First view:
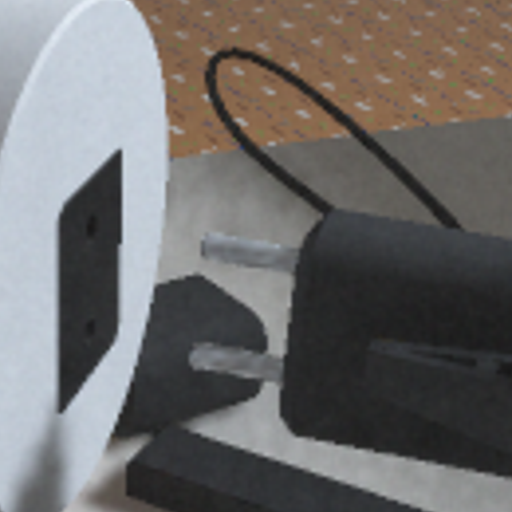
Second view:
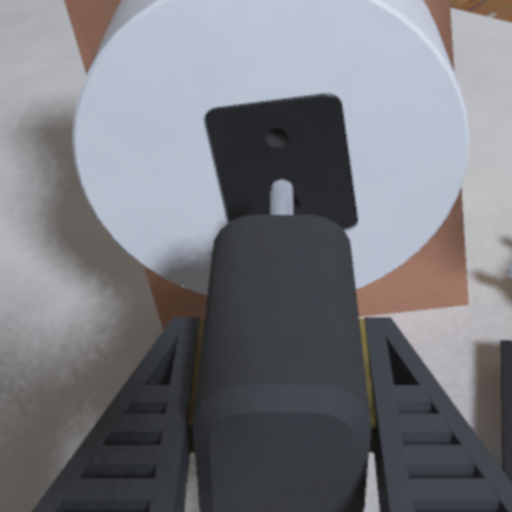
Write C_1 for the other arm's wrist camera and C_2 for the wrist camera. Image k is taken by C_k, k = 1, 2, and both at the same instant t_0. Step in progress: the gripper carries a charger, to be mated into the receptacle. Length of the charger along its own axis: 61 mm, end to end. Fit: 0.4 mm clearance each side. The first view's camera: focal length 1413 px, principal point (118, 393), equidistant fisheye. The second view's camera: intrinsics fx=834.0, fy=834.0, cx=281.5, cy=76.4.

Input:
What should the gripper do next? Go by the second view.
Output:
Roll the charger 9° counterclockwise, as seen from its rear end. Then guide it straight in.

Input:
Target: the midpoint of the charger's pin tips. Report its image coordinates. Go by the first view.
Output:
(198, 300)

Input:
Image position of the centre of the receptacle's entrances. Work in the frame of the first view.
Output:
(90, 281)

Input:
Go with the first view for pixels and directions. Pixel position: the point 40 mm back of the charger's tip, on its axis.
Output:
(437, 344)

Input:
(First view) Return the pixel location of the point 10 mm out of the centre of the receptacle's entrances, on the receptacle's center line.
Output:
(146, 291)

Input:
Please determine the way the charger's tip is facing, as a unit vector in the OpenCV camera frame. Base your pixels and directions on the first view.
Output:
[-0.94, -0.19, 0.27]

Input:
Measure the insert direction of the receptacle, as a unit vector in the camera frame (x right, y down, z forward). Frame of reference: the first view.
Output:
[-0.94, -0.19, 0.27]

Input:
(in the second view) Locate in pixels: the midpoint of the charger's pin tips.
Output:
(282, 223)

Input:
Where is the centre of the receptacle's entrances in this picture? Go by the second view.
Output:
(283, 172)

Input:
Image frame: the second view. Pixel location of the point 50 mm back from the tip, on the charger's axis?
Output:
(282, 422)

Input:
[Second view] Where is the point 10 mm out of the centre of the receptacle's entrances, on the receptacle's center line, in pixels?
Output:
(283, 198)

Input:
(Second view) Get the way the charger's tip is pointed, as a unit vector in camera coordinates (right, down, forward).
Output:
[0.00, -0.48, 0.88]

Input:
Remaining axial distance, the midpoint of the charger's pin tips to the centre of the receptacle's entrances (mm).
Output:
19 mm

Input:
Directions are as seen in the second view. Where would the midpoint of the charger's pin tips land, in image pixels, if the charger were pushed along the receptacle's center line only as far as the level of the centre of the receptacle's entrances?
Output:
(282, 171)

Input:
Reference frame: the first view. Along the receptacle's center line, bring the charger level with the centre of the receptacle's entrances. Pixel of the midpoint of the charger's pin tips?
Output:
(90, 281)

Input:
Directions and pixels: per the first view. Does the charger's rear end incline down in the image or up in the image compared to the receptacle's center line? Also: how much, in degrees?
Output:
0°
